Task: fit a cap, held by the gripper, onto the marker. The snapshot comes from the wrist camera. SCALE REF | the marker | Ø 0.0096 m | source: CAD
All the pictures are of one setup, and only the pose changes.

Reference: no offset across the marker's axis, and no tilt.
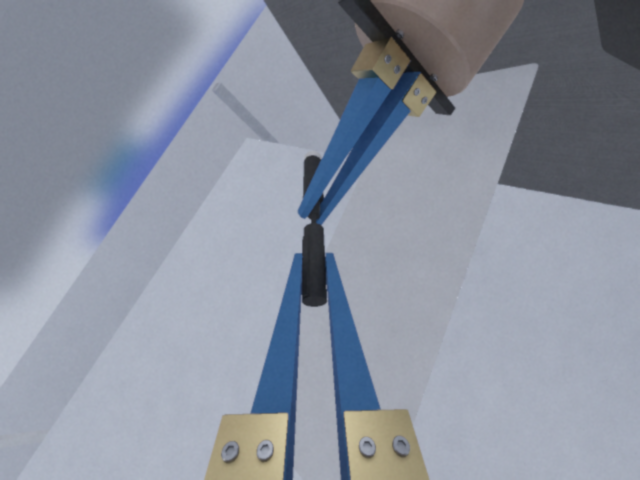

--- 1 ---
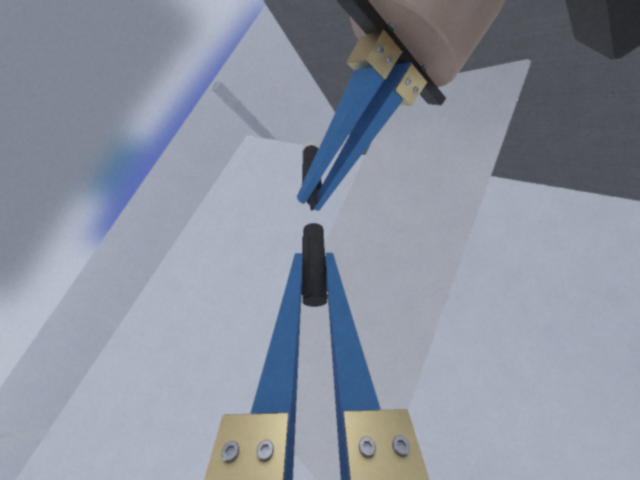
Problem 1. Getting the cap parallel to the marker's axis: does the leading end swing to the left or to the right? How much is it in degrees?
0°
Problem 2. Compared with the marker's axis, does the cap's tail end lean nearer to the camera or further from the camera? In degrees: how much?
0°
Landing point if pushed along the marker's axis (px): (313, 209)
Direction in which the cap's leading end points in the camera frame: [-0.03, -0.79, 0.61]

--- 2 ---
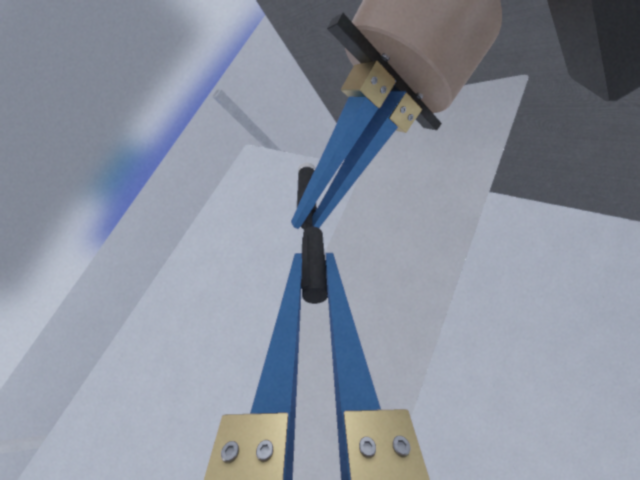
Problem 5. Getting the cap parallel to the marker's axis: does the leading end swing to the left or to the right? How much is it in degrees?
Right, 1°
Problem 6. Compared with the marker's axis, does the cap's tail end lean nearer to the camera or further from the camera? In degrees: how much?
Nearer, 11°
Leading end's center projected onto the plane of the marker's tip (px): (312, 230)
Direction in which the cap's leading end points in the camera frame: [-0.05, -0.65, 0.76]
